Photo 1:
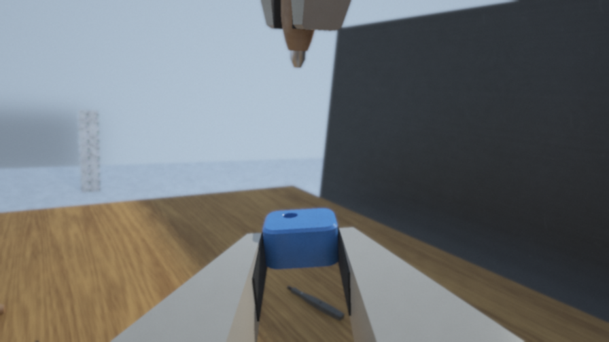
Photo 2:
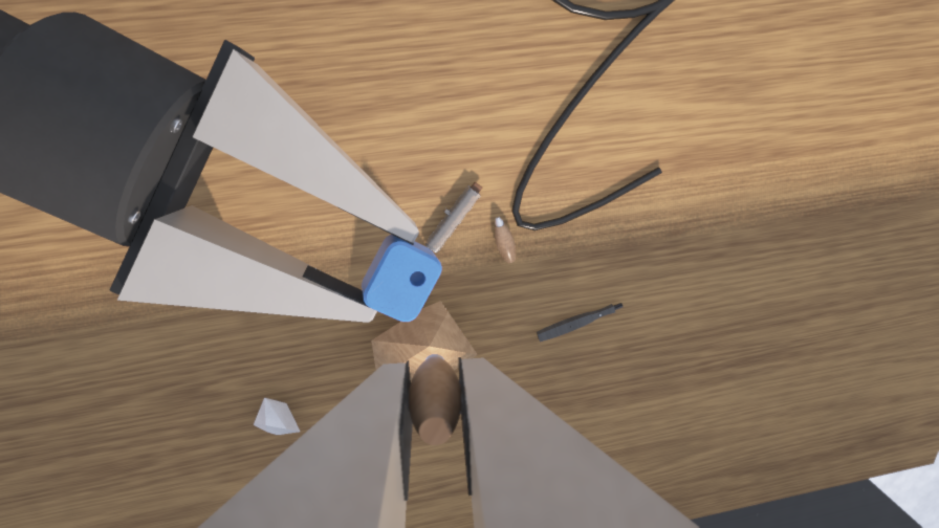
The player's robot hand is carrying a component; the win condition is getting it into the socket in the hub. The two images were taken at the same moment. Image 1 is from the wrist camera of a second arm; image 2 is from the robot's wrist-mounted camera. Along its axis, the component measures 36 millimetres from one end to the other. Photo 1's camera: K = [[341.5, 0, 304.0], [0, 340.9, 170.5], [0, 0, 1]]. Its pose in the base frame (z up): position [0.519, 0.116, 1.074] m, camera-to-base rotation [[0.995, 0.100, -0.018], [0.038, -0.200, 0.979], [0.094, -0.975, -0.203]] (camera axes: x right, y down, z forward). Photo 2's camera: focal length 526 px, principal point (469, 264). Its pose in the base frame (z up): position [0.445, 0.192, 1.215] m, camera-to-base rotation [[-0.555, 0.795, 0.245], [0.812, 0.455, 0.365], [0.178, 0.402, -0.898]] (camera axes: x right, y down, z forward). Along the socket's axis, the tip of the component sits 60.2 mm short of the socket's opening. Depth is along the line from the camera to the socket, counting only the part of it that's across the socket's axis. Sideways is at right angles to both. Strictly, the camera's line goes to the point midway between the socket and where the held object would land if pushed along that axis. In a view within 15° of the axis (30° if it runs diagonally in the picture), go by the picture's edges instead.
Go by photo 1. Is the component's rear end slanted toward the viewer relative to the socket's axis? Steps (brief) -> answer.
If it were straight, the component would be seen about 94° from end-on
It's seen about 86° from end-on
Its rear end leans 94 - 86 = 8° toward the viewer, so its tip points away from the viewer
=> Yes

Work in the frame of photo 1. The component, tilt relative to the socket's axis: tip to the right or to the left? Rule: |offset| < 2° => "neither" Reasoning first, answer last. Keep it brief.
Tip at (297, 67)
10 mm back along its center line: (298, 39)
If it were straight, that would be at (295, 40)
The difference has a component of 2.6 px to the right
At about 2.66 px/mm, that's 2.6 / 2.66 = 1.0 mm
Its rear end leans asin(1.0 / 10) = 6° that way, so its tip points to the left
=> Left
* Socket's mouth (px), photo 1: (290, 215)
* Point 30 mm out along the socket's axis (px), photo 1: (285, 145)
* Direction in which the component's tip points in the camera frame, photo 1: [-0.04, 0.93, 0.36]
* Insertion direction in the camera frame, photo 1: [0.06, 0.97, 0.23]
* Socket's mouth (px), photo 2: (417, 278)
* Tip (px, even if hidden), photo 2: (434, 358)
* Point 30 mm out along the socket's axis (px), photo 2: (430, 304)
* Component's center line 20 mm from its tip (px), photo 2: (435, 394)
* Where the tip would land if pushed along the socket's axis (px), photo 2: (408, 293)
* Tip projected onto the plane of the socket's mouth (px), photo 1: (306, 214)

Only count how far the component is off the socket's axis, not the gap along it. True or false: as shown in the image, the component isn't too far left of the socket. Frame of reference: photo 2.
False
